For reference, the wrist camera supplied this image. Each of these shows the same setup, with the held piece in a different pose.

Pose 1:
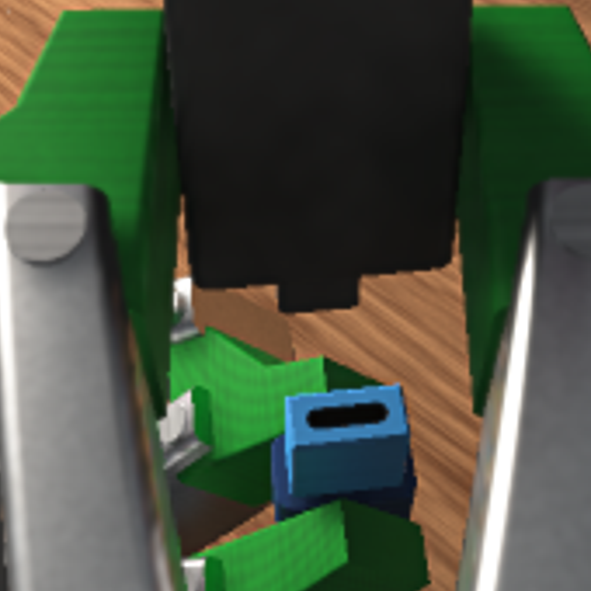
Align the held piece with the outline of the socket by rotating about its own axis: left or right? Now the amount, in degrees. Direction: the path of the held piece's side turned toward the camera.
1° right
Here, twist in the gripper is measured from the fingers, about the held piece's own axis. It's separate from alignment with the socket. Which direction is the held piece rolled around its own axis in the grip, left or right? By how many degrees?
6° right
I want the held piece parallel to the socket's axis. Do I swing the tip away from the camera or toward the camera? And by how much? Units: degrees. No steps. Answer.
0°
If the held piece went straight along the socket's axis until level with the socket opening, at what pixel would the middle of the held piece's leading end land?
(315, 421)
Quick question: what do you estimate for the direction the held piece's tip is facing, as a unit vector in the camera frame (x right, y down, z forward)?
[0.01, 0.66, 0.75]

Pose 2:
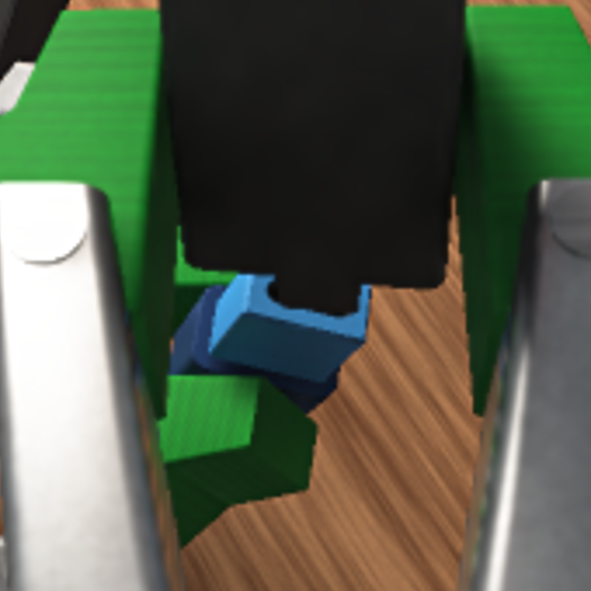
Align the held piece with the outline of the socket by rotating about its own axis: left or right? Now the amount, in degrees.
0°
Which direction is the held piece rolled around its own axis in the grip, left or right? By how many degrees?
7° left
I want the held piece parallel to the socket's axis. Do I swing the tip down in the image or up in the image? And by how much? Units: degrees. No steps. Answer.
10° up
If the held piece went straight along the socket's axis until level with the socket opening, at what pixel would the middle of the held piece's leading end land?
(291, 334)
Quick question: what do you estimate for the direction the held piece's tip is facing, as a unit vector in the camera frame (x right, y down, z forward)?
[0.01, 0.66, 0.75]

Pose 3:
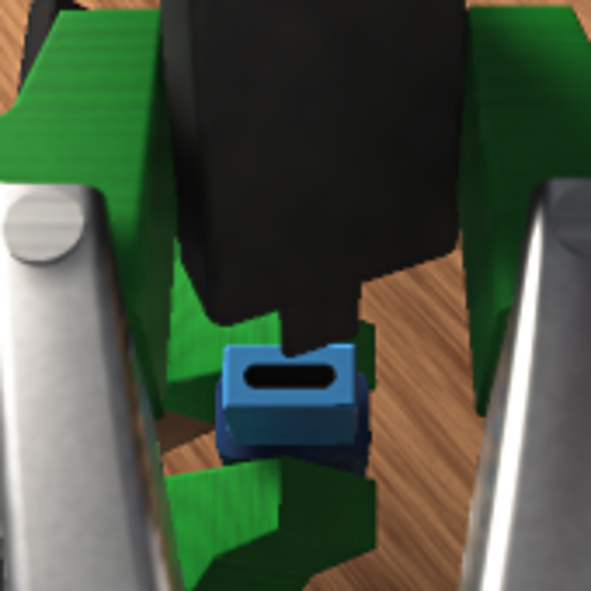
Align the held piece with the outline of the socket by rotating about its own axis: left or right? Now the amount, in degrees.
22° left
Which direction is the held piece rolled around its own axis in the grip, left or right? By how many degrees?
22° right
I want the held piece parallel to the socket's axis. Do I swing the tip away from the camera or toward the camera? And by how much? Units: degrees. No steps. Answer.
20° away
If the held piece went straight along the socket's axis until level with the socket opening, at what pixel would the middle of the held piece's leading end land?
(321, 378)
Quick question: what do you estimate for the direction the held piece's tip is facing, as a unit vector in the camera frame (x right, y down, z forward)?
[0.02, 0.78, 0.62]
